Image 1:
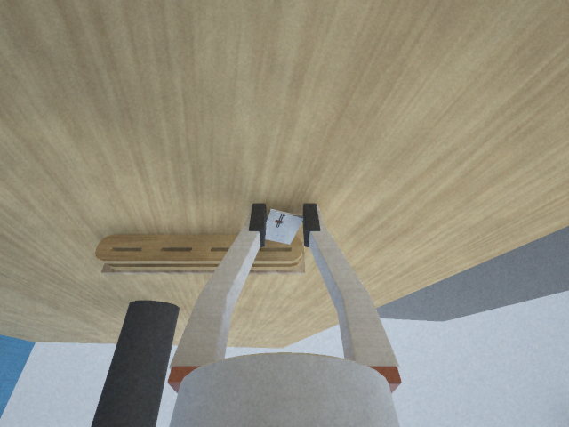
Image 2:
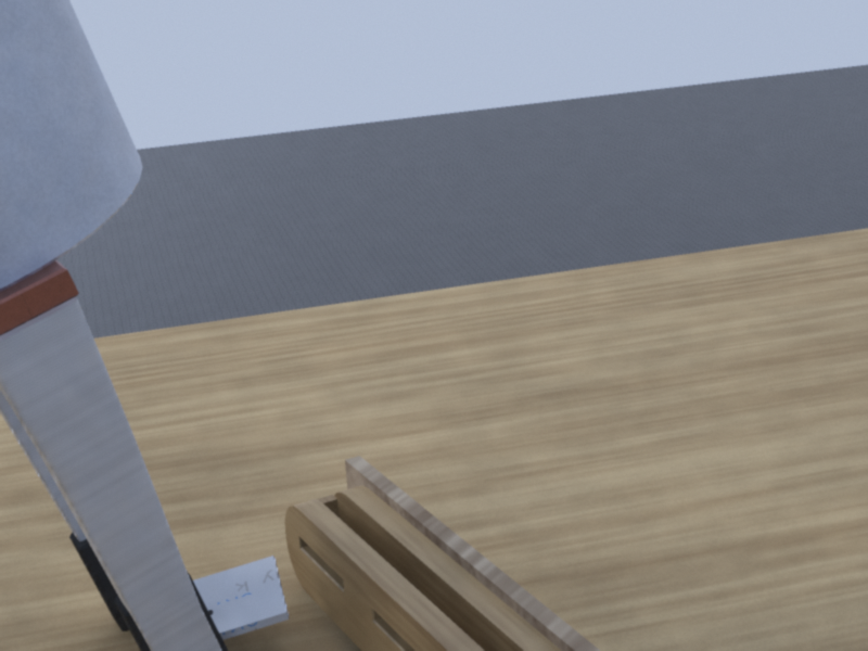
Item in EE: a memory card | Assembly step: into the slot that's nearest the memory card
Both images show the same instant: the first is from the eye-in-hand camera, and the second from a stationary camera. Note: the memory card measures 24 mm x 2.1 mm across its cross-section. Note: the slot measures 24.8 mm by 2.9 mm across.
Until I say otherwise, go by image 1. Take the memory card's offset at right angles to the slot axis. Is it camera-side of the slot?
No.
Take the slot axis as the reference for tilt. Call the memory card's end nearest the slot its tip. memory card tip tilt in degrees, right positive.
-17.4
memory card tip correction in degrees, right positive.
17.4
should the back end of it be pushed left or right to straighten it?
left
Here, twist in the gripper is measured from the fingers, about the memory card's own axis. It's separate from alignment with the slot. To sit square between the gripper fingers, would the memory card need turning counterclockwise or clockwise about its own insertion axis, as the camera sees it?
Counterclockwise
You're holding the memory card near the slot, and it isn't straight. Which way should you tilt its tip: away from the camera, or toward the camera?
away
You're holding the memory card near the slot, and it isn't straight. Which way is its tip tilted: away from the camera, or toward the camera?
toward
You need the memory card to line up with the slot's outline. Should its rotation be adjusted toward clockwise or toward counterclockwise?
It should be adjusted toward counterclockwise.
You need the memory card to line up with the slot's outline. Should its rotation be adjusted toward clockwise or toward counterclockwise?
It should be adjusted toward counterclockwise.
